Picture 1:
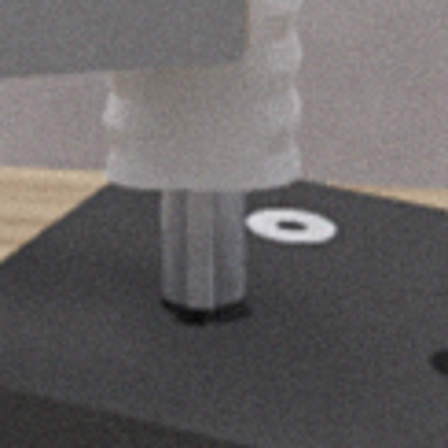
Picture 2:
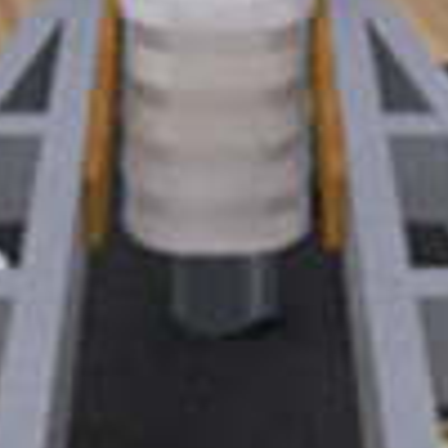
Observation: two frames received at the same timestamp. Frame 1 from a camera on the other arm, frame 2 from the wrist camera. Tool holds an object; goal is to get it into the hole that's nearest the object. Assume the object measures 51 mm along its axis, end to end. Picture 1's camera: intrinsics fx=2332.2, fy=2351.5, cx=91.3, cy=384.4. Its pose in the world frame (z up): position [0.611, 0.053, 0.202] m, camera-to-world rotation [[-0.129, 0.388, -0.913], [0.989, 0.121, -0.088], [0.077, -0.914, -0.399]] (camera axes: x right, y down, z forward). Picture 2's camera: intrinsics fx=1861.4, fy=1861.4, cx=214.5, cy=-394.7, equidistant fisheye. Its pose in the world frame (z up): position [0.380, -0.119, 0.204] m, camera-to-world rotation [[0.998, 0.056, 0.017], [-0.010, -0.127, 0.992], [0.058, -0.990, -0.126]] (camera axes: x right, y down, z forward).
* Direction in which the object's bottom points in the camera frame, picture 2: [0.00, 0.97, 0.23]
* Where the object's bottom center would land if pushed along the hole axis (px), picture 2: [216, 317]

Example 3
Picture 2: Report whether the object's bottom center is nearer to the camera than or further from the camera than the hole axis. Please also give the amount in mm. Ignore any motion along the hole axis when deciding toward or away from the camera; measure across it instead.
0.5 mm nearer
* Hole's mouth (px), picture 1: [206, 305]
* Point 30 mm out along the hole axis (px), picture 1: [236, 18]
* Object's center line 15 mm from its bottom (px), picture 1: [203, 151]
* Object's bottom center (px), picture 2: [216, 311]
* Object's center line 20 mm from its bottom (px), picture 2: [216, 135]
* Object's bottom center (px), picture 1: [204, 294]
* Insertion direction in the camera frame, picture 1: [-0.08, 0.91, 0.40]
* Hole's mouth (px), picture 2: [231, 315]
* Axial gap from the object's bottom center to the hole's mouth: 0.6 mm

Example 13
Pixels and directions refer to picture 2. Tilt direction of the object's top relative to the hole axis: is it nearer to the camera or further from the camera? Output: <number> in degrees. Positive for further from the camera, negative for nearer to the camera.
-6

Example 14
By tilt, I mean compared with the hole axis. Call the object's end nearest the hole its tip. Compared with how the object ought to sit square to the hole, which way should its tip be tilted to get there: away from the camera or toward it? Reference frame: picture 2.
Toward it

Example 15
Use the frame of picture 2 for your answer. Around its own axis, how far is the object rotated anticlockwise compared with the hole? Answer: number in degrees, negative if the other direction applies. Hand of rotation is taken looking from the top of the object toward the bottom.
15
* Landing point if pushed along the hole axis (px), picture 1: [203, 300]
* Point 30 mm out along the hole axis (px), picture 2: [251, 31]

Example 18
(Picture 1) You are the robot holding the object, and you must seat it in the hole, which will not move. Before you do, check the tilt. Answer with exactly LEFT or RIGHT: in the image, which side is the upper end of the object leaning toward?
LEFT
